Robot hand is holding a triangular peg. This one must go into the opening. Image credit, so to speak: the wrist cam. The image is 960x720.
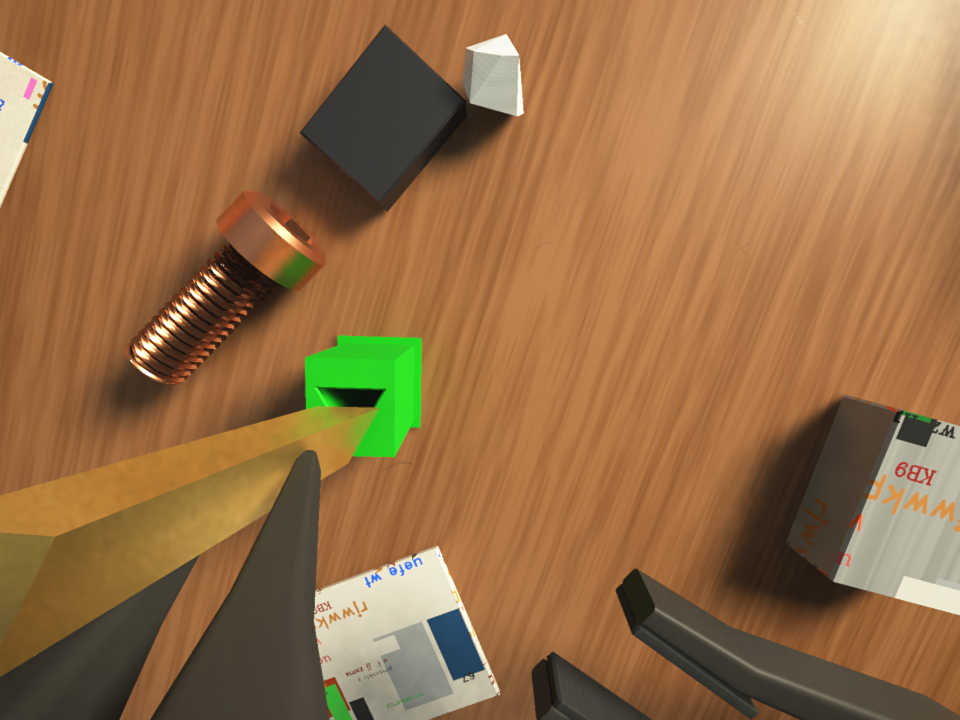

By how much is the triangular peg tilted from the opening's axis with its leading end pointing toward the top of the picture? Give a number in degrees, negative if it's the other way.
-6

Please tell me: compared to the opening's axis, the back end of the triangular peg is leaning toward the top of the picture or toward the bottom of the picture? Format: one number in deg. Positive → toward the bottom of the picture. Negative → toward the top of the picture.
-6

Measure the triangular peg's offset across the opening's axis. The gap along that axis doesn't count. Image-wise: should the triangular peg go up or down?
Up

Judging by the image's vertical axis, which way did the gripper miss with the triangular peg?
Down

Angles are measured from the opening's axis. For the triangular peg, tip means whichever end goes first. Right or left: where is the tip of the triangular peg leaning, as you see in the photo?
right

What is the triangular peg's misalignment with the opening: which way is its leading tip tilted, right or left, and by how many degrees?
Right, 8 degrees

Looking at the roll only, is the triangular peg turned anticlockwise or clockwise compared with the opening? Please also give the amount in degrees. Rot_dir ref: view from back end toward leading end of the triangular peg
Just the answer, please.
Anticlockwise, 2°

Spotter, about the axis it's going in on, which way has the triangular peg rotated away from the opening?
Counterclockwise
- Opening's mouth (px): [350, 408]
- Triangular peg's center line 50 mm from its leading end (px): [161, 505]
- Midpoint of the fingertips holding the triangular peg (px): [273, 458]
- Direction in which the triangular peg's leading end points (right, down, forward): [0.14, -0.04, 0.99]
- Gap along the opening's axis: 2.5 mm
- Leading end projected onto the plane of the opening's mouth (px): [351, 422]
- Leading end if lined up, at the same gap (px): [347, 410]
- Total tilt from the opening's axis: 10°
